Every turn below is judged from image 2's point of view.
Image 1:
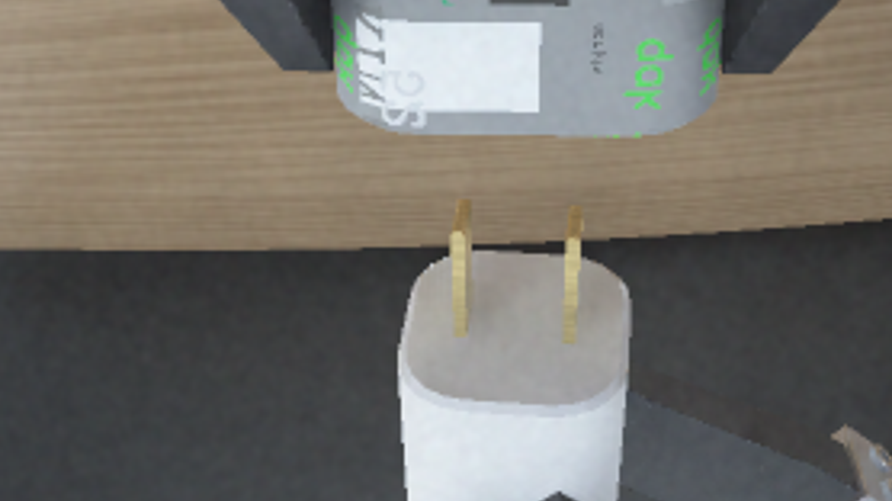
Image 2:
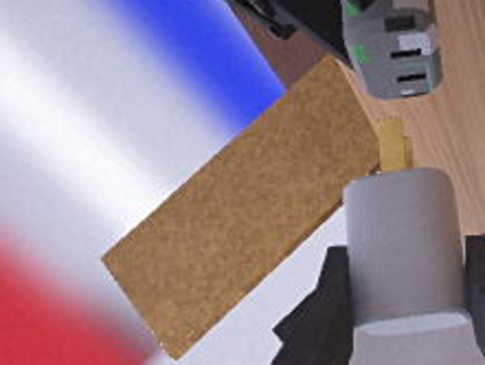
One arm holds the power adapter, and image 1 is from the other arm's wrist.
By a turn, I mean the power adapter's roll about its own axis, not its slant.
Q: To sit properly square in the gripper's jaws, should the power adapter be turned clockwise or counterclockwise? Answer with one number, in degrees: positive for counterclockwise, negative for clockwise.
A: -10

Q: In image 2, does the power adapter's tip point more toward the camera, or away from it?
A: away

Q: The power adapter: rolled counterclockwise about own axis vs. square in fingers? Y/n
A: yes
